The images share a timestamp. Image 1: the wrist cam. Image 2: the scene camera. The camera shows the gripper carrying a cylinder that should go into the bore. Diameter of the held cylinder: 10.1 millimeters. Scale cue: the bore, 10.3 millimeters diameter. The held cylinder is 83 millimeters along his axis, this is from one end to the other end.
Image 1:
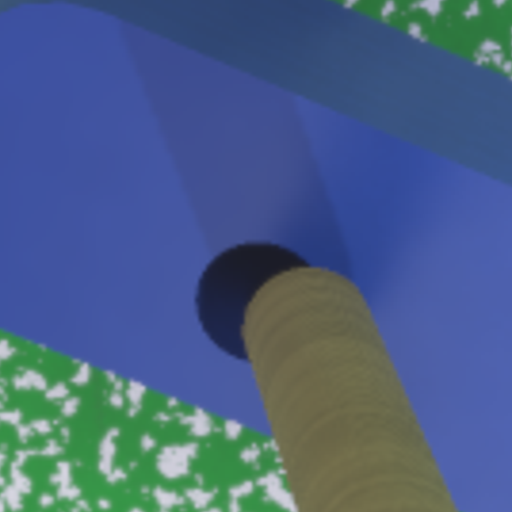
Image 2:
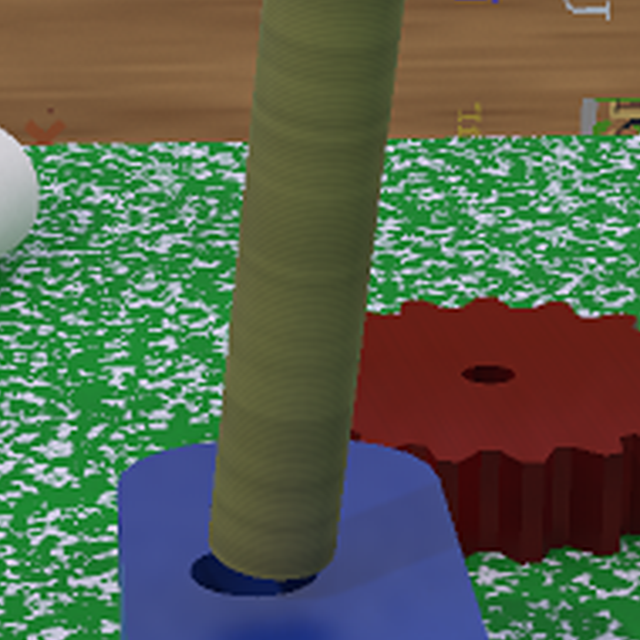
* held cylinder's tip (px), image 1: (307, 328)
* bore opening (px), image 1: (260, 303)
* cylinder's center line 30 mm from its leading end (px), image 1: (369, 495)
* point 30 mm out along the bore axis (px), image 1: (223, 467)
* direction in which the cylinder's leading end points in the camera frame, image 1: [-0.21, -0.47, 0.86]
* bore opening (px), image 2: (254, 571)
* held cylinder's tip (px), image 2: (271, 543)
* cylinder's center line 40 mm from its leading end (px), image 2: (324, 78)
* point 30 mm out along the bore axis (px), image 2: (252, 208)
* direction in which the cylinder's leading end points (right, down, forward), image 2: [-0.09, 0.84, 0.54]
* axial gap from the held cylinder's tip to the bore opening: 3.9 mm
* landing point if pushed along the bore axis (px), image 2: (271, 589)
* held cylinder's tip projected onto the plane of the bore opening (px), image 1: (310, 309)

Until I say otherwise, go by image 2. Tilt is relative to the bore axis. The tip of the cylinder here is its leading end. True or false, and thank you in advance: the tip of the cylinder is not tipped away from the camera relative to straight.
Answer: False

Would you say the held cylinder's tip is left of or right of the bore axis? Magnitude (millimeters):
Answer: right, 1.4 mm

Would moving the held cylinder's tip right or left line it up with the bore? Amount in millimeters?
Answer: left, 1.4 mm

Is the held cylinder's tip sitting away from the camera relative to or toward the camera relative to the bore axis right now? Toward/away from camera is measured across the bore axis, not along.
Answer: toward

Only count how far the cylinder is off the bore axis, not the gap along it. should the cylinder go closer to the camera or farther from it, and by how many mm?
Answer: farther from the camera, 3.7 mm
